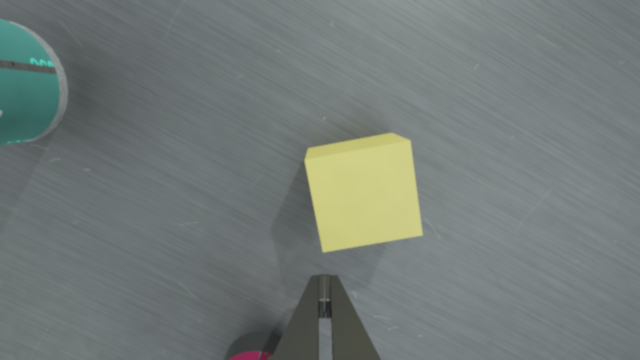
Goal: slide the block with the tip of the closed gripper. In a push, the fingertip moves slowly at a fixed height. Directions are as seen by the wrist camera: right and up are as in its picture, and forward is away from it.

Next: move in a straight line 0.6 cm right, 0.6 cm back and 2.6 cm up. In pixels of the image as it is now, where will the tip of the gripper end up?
(339, 223)

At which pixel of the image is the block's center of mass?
(360, 187)

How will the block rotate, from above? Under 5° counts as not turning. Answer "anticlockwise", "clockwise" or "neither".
clockwise

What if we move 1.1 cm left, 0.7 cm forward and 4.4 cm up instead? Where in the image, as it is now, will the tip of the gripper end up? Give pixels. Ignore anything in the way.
(300, 180)

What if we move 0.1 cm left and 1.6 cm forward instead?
(322, 272)

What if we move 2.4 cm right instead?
(379, 282)
